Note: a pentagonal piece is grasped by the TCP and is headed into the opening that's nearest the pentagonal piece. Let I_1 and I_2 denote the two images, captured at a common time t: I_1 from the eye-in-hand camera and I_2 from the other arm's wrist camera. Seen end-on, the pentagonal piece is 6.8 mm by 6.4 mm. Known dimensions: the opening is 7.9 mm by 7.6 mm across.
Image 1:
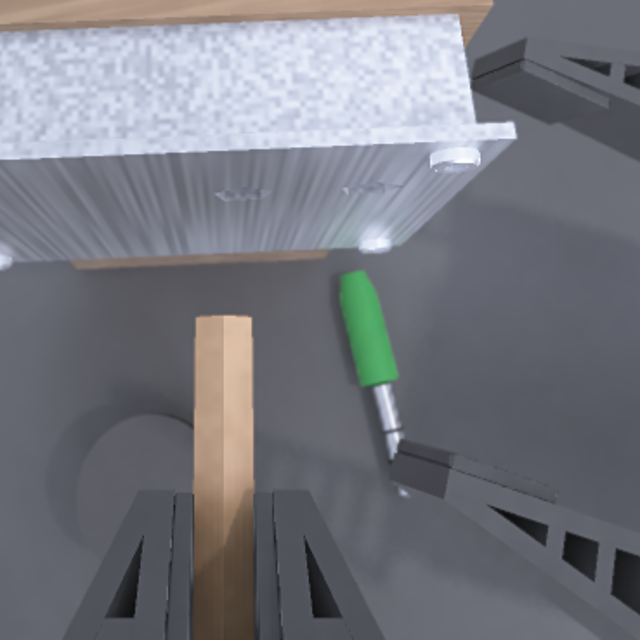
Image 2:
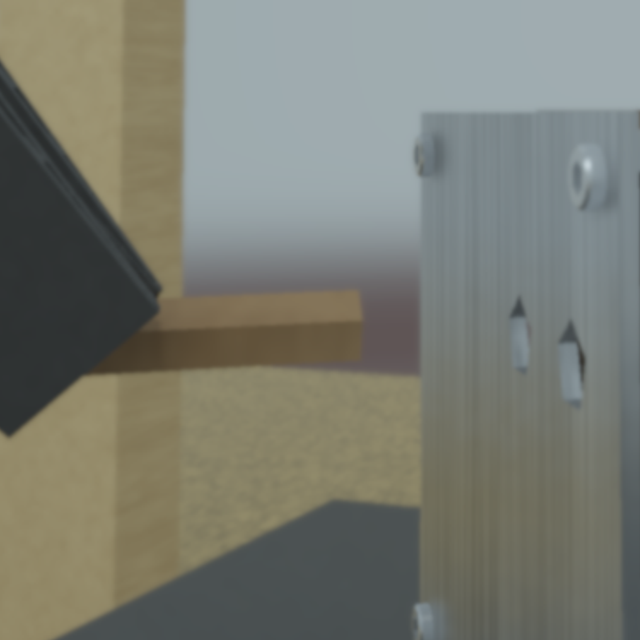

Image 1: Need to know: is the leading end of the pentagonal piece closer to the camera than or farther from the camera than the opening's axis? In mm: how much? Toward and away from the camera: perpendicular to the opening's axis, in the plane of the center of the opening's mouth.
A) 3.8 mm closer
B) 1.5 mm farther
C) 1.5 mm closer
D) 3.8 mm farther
C

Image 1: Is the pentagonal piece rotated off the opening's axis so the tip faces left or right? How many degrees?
right, 2 degrees

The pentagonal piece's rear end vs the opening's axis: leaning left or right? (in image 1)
left

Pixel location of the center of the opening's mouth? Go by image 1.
(243, 194)

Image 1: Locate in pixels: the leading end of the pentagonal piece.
(223, 318)

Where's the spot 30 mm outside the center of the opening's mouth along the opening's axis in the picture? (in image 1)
(256, 449)

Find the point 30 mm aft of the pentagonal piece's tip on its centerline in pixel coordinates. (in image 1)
(223, 608)

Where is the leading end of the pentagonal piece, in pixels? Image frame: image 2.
(358, 326)

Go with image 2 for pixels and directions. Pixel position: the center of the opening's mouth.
(519, 337)

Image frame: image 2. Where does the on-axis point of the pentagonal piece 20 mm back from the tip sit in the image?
(141, 337)

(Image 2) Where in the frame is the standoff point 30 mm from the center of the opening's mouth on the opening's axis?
(203, 357)

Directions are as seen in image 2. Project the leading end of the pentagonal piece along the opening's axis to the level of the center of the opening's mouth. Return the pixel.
(510, 317)

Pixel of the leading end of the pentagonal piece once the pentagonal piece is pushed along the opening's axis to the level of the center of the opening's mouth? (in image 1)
(218, 193)
